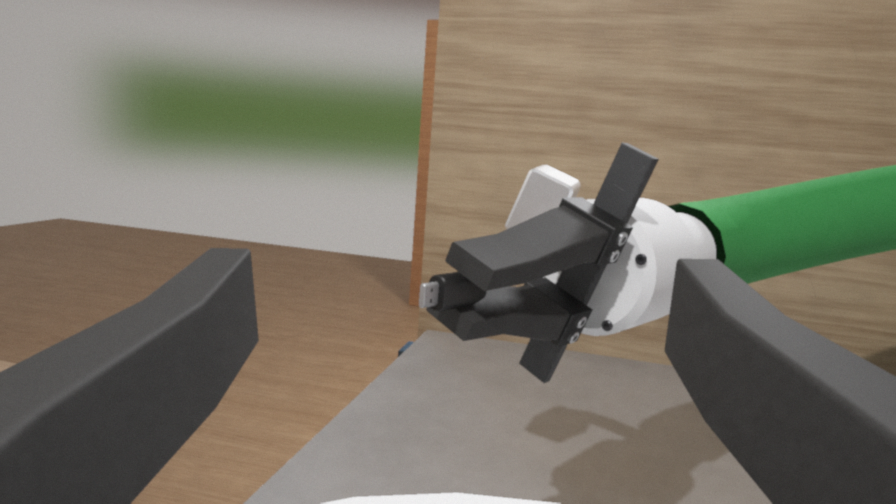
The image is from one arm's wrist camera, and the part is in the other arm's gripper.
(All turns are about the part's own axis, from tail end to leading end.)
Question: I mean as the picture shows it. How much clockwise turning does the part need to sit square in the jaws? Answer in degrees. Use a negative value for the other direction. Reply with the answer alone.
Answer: +20.0
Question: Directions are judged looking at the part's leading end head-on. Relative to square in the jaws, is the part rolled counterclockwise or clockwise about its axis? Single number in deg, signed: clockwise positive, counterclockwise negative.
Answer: -20.0
